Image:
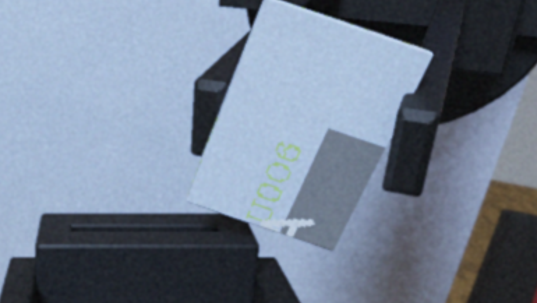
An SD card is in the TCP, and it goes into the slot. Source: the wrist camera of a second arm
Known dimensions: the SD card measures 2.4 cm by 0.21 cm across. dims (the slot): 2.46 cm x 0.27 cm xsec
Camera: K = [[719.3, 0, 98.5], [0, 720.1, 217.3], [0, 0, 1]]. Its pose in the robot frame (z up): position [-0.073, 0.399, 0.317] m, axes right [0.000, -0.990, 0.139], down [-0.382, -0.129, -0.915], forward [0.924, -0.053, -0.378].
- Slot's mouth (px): x=145, y=227
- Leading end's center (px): x=258, y=224
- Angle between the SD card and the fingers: 78 degrees
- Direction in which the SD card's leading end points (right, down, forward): [-0.29, 0.86, 0.42]
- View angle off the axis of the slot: 67 degrees
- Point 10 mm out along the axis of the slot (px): x=146, y=171
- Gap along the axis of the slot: 4.1 mm
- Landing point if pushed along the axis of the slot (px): x=256, y=248
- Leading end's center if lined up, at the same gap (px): x=145, y=205
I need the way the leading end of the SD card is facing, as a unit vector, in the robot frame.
[0.06, 0.16, -0.99]
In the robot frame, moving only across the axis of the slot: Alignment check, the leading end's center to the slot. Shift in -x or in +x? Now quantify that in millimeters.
+x, 8.0 mm
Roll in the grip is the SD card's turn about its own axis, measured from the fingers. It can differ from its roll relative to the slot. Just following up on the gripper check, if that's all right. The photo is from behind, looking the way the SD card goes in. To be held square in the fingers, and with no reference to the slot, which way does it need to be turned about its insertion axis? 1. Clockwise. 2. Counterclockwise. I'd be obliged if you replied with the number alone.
1
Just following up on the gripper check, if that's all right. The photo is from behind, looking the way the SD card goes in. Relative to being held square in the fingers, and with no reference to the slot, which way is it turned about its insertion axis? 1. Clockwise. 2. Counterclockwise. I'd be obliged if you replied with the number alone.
2
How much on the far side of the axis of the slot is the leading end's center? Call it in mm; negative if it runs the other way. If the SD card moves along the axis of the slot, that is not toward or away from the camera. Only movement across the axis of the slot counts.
-5.3
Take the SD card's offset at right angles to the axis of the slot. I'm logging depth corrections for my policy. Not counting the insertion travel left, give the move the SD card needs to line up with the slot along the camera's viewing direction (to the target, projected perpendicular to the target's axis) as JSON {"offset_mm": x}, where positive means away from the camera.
{"offset_mm": 5.3}
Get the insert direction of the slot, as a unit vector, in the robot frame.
[0.00, -0.14, -0.99]
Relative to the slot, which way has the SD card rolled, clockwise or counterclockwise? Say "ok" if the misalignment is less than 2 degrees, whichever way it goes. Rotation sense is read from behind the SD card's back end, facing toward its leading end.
Clockwise
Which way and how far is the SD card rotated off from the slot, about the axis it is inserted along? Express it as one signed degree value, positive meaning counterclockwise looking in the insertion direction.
-7°
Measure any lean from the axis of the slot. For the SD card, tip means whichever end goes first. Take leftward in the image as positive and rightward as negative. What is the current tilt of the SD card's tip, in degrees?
17°
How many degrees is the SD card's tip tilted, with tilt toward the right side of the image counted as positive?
-17°
